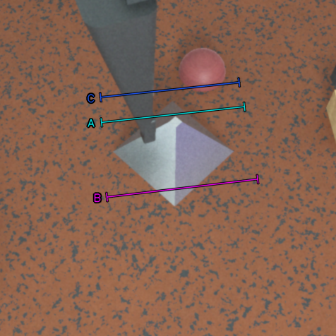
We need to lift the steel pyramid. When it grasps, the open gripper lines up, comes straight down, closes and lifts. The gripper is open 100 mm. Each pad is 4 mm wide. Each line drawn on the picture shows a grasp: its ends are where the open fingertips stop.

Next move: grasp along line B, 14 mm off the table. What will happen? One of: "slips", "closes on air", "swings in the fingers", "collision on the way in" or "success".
closes on air
